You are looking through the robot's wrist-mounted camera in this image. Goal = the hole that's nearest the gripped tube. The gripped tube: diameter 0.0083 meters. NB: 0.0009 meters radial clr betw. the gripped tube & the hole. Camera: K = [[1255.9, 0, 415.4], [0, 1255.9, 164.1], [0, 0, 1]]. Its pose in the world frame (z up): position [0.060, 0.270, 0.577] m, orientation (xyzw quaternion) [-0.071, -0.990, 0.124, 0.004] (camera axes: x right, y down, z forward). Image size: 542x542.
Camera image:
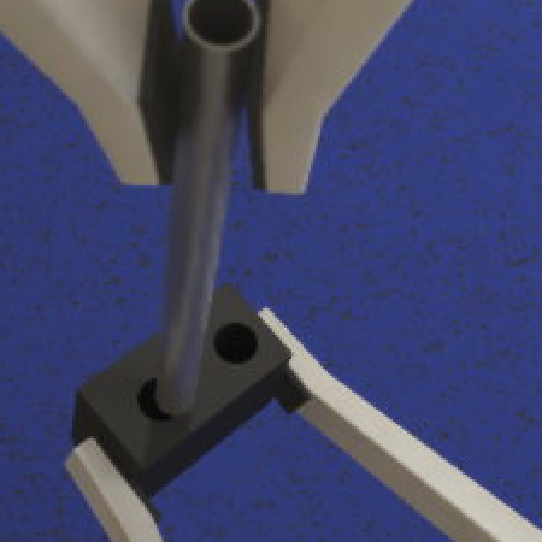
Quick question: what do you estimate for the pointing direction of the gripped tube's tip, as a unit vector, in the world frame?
[0.24, 0.18, -0.96]
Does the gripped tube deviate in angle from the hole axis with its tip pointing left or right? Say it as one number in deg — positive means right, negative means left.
+3
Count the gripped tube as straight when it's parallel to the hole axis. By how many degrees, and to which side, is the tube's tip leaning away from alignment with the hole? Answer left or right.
3 degrees, right
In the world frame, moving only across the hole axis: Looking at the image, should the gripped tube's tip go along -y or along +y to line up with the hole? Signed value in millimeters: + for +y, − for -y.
-1
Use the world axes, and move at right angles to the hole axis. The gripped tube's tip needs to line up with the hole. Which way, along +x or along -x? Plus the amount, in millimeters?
+x, 2 mm
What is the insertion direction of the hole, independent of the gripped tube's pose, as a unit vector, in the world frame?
[0.31, 0.25, -0.92]
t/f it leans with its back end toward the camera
true
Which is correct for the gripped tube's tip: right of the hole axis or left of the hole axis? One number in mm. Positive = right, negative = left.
+3
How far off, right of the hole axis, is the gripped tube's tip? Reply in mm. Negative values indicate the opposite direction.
+3
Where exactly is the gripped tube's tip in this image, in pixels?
x=175, y=396
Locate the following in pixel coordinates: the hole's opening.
x=161, y=398
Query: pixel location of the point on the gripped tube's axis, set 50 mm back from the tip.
x=184, y=319
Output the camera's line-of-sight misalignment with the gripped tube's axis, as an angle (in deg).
16°
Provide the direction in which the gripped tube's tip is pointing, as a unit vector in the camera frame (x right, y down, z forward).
[-0.20, 0.44, 0.88]
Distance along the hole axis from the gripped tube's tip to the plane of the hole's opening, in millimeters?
3 mm
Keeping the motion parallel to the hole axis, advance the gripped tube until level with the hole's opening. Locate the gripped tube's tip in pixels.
x=173, y=401
